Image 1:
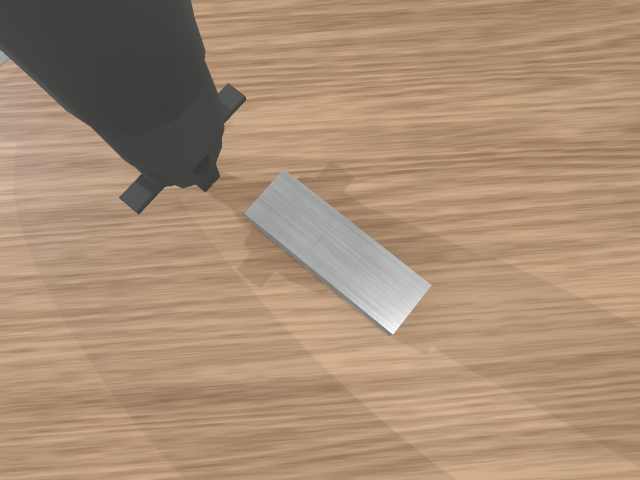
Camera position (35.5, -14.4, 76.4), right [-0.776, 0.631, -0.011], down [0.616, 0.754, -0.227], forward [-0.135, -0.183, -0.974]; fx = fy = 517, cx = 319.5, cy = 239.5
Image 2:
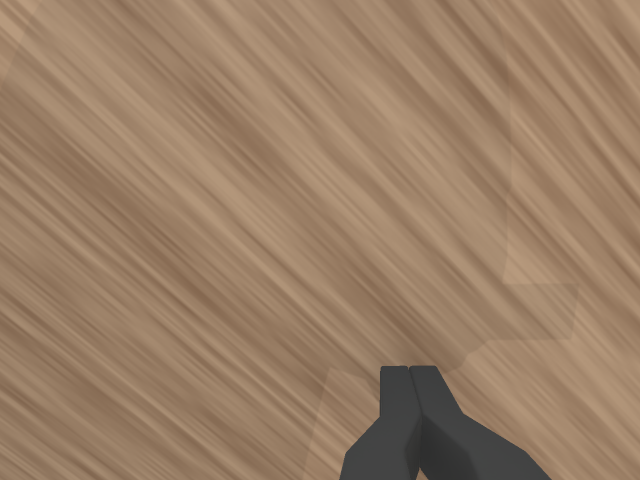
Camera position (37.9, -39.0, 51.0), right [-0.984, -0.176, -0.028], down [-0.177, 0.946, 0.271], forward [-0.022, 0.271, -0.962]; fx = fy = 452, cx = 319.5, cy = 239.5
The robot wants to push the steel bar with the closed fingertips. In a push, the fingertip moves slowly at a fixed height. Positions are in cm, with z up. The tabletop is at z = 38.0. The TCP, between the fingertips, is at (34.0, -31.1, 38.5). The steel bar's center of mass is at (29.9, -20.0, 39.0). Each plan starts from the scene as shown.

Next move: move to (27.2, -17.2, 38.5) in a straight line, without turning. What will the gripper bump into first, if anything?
The steel bar

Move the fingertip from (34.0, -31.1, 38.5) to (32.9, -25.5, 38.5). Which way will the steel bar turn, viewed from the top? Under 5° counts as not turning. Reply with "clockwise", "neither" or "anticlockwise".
neither

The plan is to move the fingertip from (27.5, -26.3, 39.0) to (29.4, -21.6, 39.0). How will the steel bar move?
It slides, and turns counterclockwise by about 15° (seen from above).
